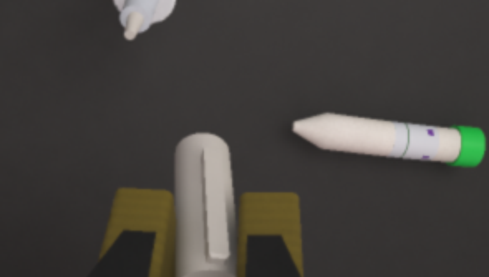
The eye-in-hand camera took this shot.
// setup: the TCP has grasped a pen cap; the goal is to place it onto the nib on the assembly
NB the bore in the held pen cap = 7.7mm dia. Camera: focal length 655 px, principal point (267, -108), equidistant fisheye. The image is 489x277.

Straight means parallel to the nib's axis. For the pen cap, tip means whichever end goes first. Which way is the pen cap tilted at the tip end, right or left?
Left

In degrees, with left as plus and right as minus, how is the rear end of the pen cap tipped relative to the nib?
-5.8°

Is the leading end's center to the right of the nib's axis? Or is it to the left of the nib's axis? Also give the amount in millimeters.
Right, 19 mm

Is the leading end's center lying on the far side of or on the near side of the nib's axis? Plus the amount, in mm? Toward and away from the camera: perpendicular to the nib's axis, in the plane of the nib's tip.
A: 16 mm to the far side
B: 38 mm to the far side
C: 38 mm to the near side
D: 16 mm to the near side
A

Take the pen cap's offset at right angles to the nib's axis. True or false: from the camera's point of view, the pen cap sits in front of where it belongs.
False

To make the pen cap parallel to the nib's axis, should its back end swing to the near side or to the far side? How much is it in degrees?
Far side, 1.6 degrees
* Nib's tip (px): (129, 35)
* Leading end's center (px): (202, 152)
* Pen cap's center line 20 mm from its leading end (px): (205, 227)
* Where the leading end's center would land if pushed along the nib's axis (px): (206, 118)
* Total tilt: 6.1 degrees
